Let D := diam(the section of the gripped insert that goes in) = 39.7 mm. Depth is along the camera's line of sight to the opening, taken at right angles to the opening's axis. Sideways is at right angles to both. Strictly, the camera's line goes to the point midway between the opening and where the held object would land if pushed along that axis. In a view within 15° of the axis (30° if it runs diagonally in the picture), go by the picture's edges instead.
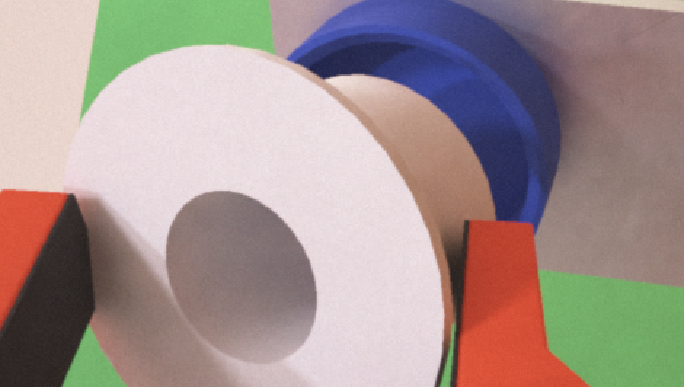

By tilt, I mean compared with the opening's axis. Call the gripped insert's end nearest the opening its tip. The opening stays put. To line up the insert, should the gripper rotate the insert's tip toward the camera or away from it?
Rotate the tip 3° toward the camera.
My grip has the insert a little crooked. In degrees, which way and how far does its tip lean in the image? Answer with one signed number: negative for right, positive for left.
-18°
